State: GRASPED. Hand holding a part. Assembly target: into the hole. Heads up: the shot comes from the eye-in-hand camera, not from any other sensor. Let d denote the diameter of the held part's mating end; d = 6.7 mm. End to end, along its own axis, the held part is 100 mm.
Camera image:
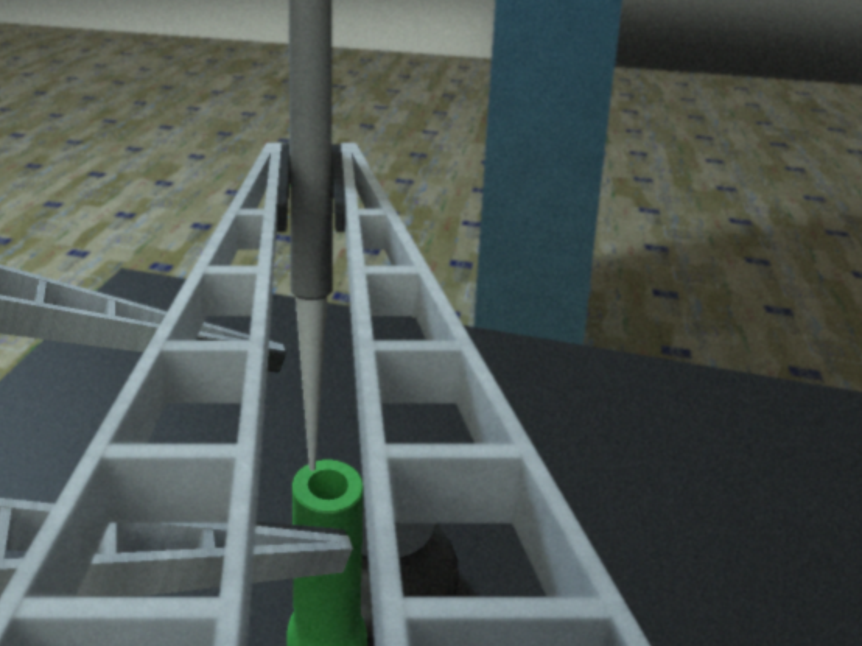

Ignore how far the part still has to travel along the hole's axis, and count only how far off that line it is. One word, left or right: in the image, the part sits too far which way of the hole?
left
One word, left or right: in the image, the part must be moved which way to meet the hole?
right
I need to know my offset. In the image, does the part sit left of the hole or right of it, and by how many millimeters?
Left of it, 3.4 mm
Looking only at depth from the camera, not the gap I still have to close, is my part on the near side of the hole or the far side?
It's on the near side.
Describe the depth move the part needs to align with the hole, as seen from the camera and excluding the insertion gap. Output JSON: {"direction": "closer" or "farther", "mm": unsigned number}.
{"direction": "farther", "mm": 12.7}
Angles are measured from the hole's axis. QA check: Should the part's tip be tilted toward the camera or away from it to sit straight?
The tip should be tilted 12° away from the camera.
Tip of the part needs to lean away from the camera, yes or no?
Yes
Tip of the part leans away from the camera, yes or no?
No
